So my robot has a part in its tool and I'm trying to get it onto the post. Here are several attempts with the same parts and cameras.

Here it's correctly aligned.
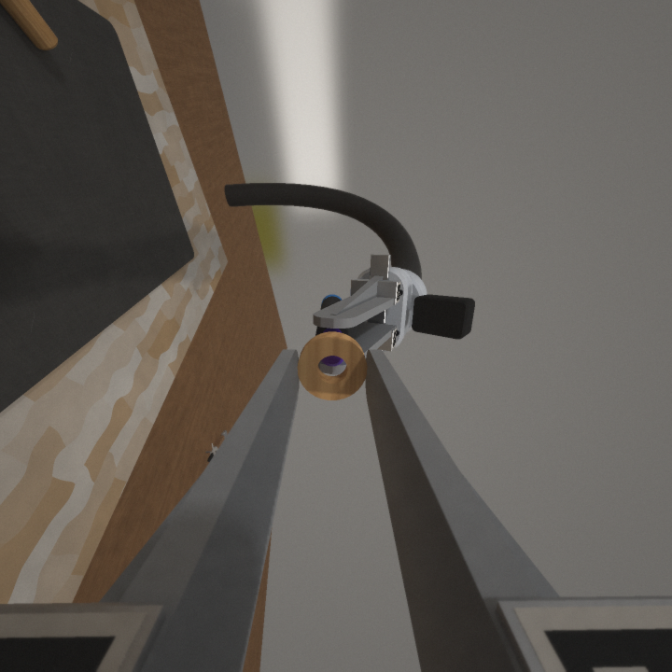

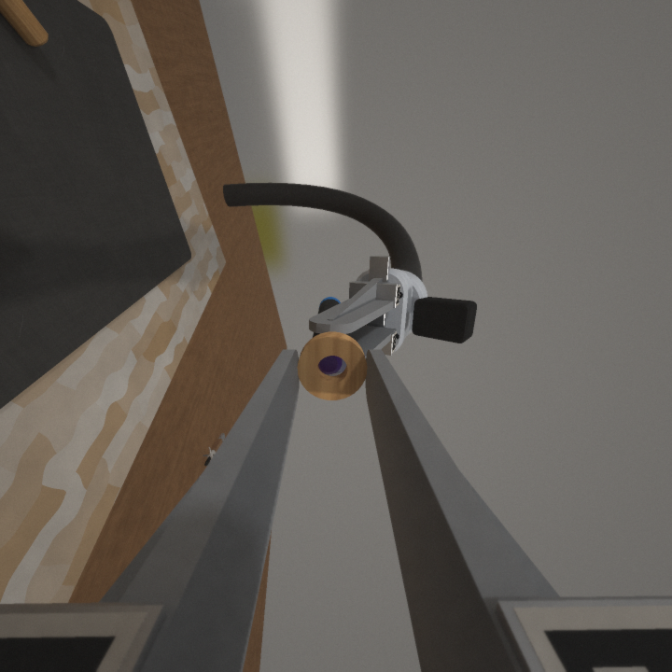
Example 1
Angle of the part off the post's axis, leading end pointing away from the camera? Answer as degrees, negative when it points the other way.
0
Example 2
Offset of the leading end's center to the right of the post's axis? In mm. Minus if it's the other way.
+1.5
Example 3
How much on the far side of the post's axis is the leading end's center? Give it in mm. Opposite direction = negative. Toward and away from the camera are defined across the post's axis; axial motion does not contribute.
-1.1
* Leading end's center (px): (332, 363)
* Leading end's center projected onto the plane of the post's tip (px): (332, 361)

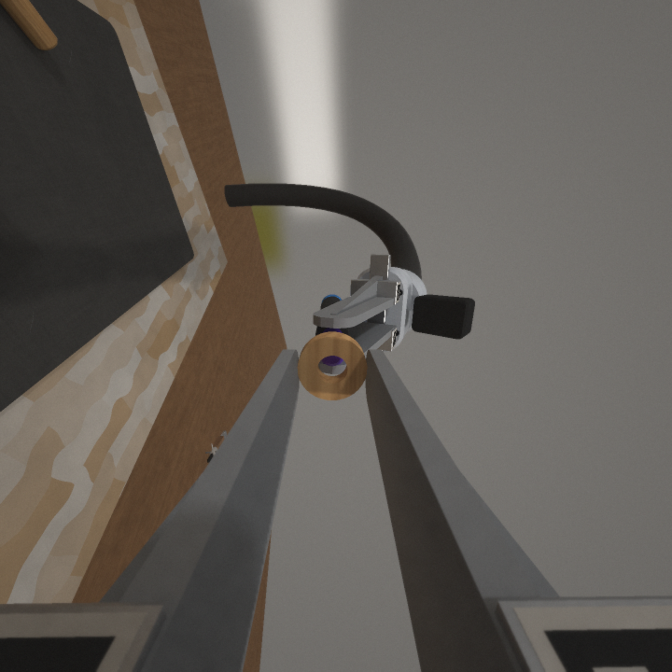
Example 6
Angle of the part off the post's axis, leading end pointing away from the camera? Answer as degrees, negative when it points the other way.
0
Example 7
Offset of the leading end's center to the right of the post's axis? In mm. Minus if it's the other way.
0.0
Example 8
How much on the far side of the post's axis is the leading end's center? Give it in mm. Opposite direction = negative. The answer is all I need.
+0.2
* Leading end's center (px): (332, 363)
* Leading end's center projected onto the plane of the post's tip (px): (332, 356)

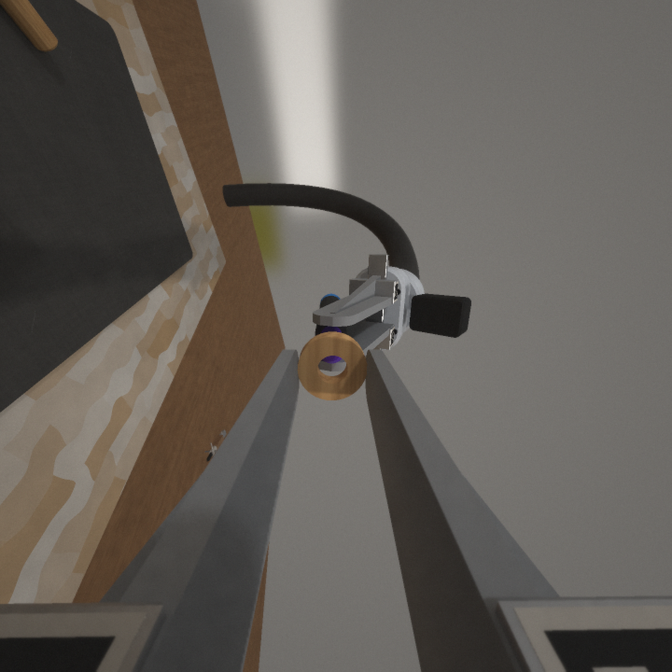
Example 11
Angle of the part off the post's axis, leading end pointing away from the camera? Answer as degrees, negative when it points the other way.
0
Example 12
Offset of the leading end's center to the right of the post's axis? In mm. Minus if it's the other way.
+0.1
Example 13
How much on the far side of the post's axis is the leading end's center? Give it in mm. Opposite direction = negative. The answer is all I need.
+0.2
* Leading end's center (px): (332, 363)
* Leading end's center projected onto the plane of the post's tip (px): (331, 353)

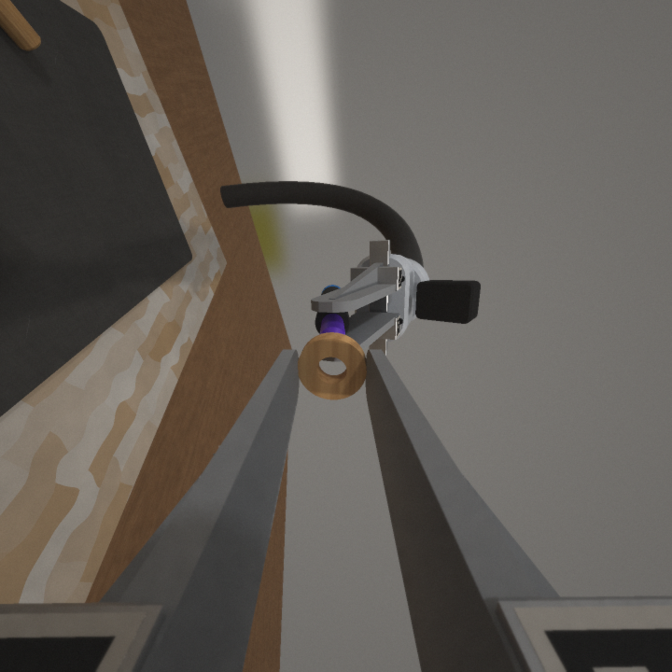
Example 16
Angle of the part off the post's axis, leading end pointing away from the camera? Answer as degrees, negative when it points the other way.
-5
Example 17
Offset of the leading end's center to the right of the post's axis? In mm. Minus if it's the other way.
+0.2
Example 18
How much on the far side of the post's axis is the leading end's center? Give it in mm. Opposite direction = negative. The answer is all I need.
+8.5
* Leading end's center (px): (333, 362)
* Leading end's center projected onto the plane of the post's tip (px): (333, 359)

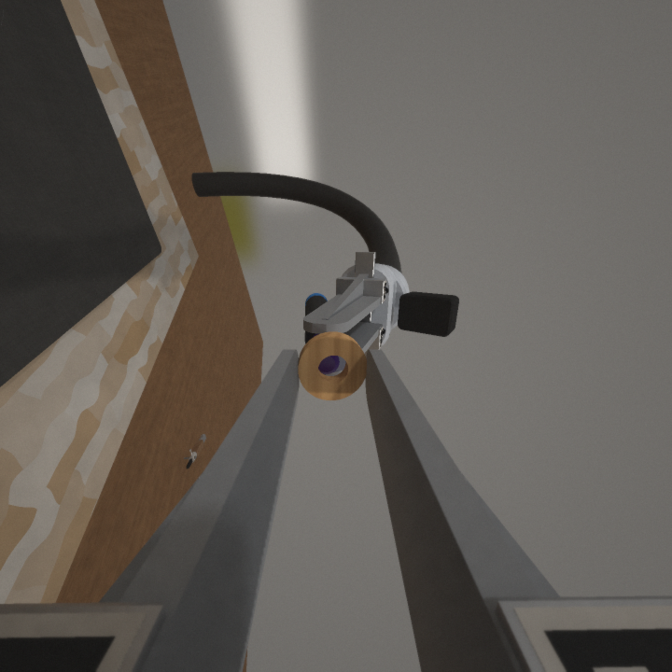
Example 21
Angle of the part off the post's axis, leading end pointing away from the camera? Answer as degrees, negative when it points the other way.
+2
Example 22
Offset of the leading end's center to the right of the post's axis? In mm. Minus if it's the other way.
+2.2
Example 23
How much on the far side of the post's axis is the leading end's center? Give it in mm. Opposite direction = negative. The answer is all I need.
-0.6
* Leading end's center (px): (331, 363)
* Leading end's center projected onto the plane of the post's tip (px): (331, 362)

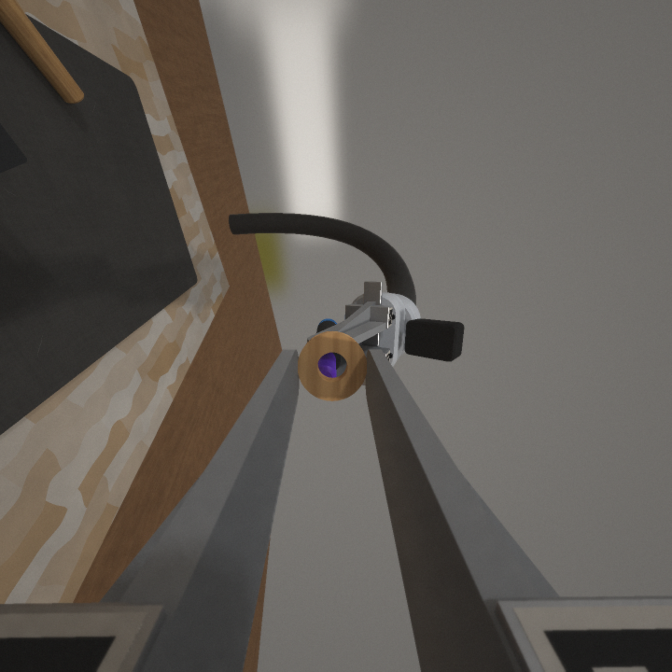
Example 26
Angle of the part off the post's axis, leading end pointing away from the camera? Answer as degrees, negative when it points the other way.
+7
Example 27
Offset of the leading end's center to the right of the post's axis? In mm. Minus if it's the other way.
+3.3
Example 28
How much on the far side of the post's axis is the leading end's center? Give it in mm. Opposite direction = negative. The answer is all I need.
-11.6
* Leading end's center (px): (332, 363)
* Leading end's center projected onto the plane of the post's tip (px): (332, 355)

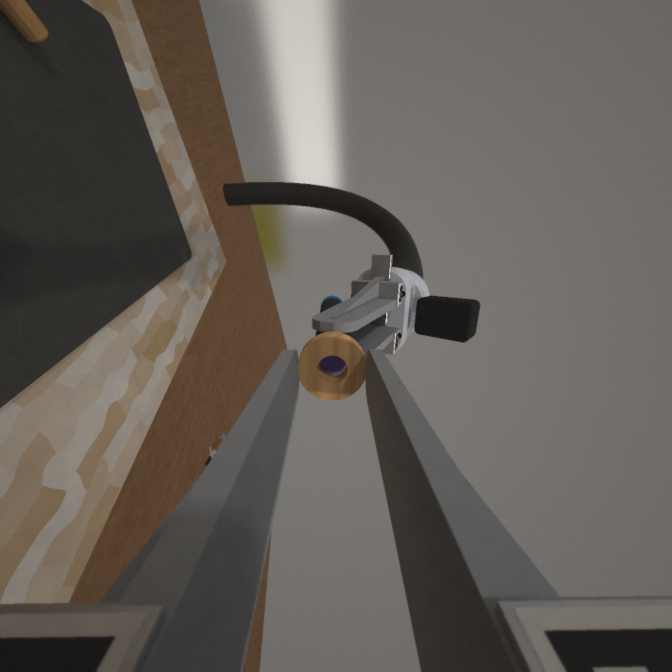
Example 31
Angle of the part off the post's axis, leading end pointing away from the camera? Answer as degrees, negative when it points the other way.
0
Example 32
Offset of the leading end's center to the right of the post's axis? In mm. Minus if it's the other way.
-0.1
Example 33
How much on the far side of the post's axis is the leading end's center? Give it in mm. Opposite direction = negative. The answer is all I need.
+0.1
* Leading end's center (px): (332, 363)
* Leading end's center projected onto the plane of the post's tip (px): (332, 362)
